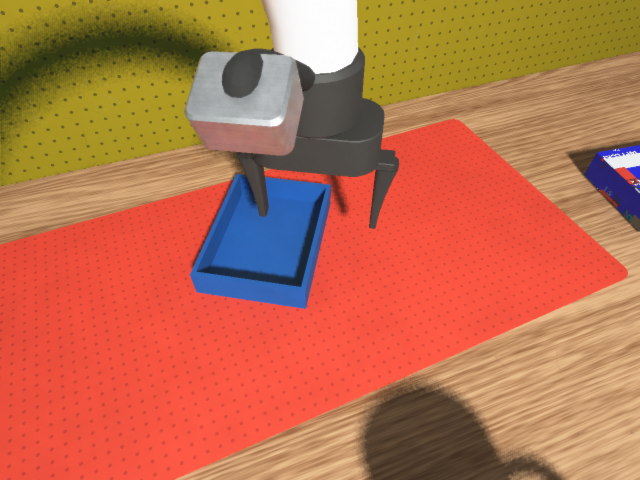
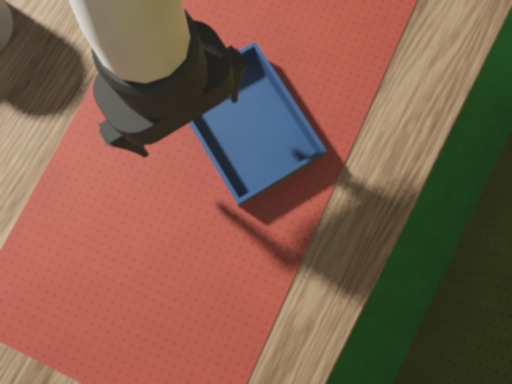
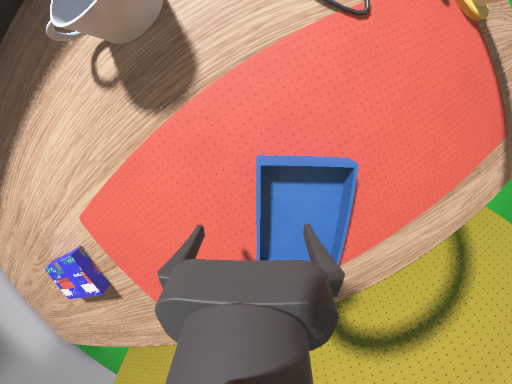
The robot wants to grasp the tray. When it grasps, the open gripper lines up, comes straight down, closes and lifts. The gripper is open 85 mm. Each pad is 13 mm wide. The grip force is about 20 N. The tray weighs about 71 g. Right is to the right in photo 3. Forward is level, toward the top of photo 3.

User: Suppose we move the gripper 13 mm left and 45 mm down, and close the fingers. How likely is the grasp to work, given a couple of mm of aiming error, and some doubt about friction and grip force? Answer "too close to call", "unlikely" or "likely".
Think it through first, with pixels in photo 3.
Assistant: Open fingertips: (202, 207) and (283, 206)
Their height above the table: 14 mm
Way in: clear.
The fingers overlap it by 12 mm from their tips.
Width at the pads: 4 mm
Once gripped, the pads press on it head-on.
Weight: about 71 g
Center of mass: (301, 216), 49 mm horizontally from the middle of where it's gripped
The pads can hold that.
Answer: likely
